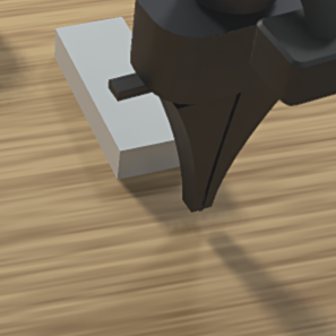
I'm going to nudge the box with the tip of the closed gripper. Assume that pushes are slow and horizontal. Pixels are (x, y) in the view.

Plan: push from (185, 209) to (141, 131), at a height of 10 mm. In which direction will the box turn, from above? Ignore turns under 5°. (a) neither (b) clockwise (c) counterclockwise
a
